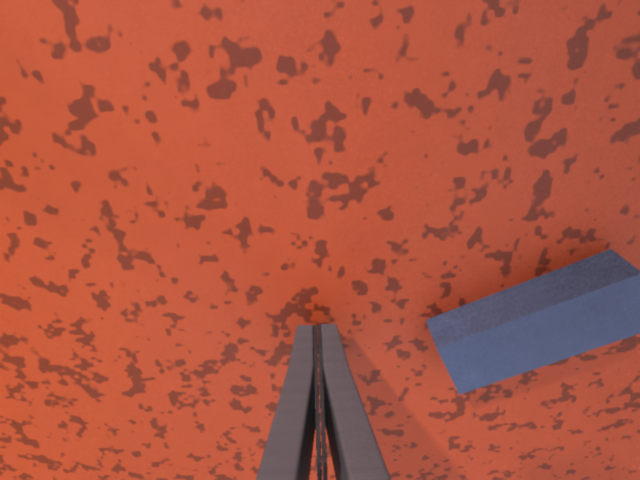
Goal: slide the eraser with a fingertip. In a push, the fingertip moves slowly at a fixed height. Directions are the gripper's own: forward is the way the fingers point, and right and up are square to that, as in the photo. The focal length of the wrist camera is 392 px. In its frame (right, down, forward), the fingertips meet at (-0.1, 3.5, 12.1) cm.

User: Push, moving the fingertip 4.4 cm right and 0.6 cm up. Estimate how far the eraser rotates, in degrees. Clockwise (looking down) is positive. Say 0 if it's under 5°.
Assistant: 0

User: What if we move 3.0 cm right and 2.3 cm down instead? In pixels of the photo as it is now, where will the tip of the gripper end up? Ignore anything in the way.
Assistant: (406, 398)

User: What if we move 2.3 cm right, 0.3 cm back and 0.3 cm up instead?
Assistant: (394, 350)
